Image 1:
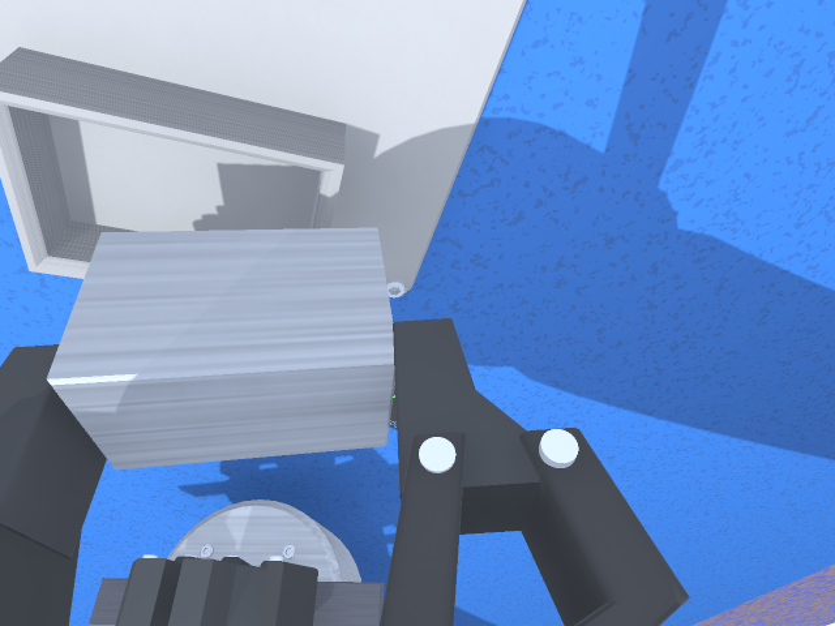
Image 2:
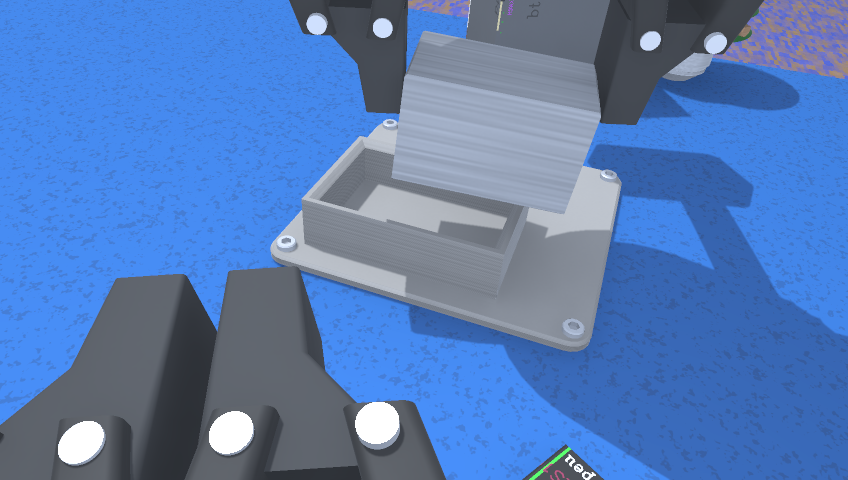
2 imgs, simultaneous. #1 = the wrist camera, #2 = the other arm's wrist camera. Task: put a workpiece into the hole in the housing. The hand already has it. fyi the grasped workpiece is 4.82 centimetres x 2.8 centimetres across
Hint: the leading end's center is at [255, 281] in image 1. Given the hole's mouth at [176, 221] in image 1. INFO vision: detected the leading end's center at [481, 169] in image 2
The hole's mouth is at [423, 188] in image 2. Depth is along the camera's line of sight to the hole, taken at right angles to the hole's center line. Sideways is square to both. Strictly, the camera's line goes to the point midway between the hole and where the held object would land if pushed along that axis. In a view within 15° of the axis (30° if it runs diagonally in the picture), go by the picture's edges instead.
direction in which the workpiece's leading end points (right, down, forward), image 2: [-0.13, 0.73, 0.67]
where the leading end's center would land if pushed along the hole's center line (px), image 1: [263, 242]

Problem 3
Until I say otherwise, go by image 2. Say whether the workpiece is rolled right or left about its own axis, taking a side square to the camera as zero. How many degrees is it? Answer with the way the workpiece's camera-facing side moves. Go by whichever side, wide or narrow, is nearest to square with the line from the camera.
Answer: 3 degrees right

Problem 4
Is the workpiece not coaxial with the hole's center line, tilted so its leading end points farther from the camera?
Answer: yes

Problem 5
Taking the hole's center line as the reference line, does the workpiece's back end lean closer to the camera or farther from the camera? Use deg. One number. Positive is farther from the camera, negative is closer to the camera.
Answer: -3
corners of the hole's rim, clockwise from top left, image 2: [365, 142], [522, 181], [494, 243], [317, 195]
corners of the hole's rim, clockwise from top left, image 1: [2, 110], [323, 177], [299, 299], [44, 261]

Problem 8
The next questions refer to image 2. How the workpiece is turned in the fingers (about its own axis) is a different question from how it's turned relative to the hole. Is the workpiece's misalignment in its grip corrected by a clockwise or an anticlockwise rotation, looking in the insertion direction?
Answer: Anticlockwise

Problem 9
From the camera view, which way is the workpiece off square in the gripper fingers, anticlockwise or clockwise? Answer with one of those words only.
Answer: clockwise

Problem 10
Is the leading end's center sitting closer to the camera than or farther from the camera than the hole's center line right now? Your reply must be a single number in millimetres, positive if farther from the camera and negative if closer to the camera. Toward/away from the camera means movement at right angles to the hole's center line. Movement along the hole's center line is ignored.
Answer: -5.8

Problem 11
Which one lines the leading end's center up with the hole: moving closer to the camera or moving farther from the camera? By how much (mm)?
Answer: 5.8 mm farther

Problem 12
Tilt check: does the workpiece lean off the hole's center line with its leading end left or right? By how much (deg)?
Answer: 4 degrees left

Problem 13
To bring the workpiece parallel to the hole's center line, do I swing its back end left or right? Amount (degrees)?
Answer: 4 degrees left
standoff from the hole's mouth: 12.7 mm
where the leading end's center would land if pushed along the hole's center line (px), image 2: [476, 204]

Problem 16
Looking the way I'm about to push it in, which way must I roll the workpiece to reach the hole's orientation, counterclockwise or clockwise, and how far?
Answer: Clockwise, 11°.
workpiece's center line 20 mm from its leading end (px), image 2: [496, 108]
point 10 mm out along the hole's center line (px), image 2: [425, 160]
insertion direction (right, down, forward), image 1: [-0.07, -0.72, 0.69]
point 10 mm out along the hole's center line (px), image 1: [164, 252]

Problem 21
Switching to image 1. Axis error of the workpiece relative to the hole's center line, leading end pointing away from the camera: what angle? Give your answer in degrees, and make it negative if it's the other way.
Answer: -1
